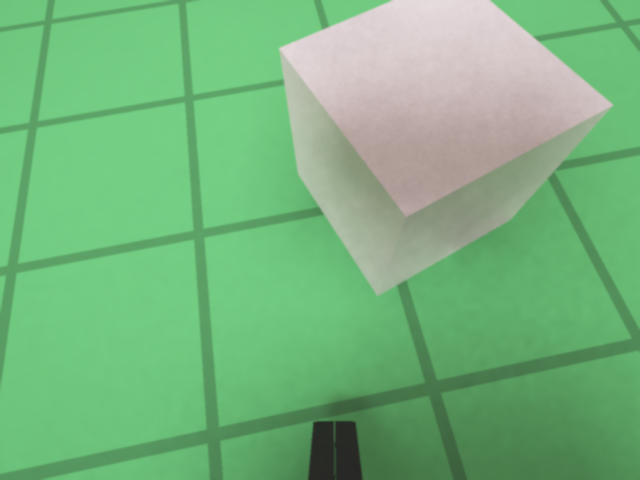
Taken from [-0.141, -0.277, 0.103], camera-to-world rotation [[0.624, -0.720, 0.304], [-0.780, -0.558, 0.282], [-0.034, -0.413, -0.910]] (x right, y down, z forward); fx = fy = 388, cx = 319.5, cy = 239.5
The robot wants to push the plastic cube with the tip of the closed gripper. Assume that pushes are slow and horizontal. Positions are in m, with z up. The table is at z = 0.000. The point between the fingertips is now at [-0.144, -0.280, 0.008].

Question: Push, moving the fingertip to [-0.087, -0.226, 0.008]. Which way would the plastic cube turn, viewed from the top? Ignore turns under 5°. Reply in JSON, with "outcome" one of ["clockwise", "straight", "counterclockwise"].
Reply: {"outcome": "clockwise"}

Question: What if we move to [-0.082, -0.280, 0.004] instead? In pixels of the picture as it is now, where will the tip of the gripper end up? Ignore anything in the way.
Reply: [474, 236]

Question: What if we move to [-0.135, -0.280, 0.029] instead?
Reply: [368, 392]

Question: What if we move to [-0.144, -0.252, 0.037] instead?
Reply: [207, 330]
